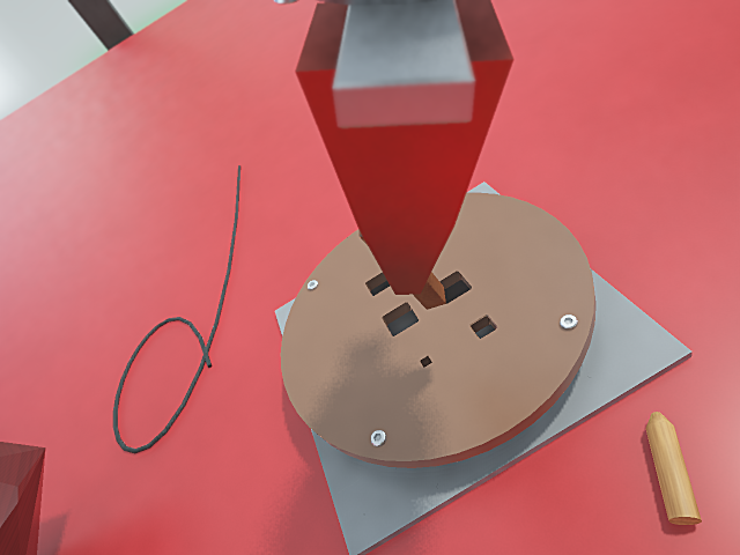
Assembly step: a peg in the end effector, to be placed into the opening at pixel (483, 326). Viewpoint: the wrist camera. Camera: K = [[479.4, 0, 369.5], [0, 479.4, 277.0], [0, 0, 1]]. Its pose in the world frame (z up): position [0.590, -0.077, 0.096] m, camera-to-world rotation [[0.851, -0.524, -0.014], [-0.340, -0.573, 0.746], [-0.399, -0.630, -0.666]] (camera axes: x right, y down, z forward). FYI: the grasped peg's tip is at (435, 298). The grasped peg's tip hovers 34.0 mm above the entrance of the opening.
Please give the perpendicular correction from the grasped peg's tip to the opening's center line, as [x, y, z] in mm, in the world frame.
[12.8, 3.4, 0.0]
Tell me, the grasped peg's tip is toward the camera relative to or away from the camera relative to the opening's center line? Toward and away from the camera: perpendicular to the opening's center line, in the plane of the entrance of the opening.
Toward
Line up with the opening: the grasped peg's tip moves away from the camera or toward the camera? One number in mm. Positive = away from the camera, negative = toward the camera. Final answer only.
+5
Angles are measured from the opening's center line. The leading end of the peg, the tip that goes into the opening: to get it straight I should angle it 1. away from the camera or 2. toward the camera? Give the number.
2
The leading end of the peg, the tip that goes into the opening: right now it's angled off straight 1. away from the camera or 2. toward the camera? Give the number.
1
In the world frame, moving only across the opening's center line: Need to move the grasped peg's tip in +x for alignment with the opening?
Yes
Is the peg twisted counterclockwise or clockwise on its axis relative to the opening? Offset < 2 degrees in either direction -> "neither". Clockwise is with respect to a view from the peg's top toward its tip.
Clockwise
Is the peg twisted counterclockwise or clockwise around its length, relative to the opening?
Clockwise
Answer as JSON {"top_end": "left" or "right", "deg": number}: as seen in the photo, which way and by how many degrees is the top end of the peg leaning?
{"top_end": "left", "deg": 7.6}
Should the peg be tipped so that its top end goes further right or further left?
right
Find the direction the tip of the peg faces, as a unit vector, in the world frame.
[0.15, 0.10, -0.98]
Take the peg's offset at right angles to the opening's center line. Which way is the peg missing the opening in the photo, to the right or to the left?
It's missing it to the left.
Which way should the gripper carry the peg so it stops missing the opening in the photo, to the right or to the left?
It should carry it to the right.
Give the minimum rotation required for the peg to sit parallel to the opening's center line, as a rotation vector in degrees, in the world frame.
[-6, 9, 0]
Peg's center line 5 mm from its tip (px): (429, 291)
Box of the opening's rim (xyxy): [469, 314, 497, 338]
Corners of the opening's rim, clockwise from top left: (469, 325), (486, 314), (497, 327), (479, 338)
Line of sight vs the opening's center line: 37.0 degrees
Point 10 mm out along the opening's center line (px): (477, 312)
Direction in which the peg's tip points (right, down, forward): [0.49, 0.49, 0.73]
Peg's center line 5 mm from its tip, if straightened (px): (430, 289)
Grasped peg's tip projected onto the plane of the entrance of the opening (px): (460, 348)
